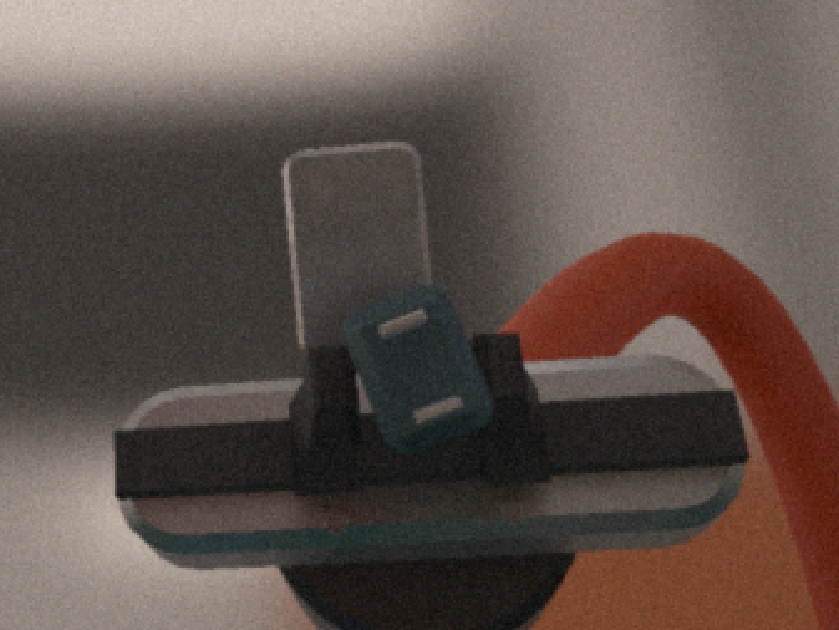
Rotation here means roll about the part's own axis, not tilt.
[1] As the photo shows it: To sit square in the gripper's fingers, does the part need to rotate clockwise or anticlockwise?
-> clockwise
